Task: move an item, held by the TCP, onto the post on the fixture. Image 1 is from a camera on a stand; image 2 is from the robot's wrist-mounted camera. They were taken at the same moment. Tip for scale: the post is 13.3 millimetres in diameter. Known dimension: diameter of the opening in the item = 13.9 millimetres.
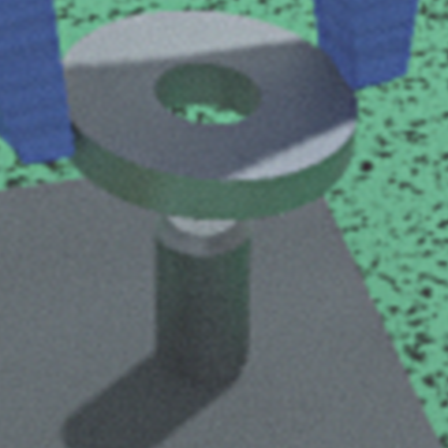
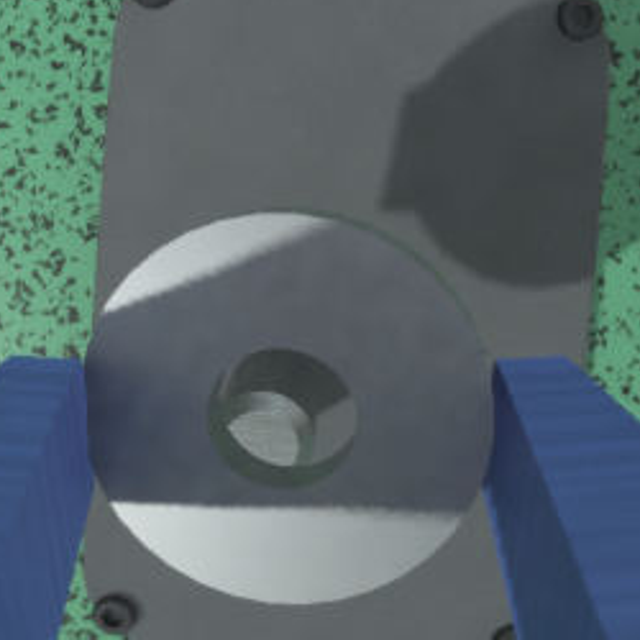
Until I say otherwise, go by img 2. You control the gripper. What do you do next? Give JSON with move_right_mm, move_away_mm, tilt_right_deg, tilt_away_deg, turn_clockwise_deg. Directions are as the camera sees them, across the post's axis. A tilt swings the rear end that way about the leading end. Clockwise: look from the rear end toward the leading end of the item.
{"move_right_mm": -2.3, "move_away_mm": 13.3, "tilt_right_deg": 5, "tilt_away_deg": -1, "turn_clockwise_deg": 0}
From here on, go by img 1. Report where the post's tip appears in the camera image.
(203, 213)
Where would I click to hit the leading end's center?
(203, 134)
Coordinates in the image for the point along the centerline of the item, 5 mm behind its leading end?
(207, 101)
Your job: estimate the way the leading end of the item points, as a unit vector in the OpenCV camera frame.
[-0.10, 0.71, 0.70]
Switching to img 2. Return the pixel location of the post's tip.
(260, 446)
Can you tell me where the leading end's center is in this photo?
(290, 401)
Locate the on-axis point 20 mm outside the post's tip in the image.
(246, 507)
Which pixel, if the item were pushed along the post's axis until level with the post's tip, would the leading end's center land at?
(298, 348)
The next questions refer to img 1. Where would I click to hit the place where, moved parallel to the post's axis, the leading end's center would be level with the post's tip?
(201, 275)
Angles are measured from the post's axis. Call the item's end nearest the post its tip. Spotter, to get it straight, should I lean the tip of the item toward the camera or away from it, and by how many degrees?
Away from the camera, 2°
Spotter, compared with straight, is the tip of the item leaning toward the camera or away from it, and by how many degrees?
Toward the camera, 2°
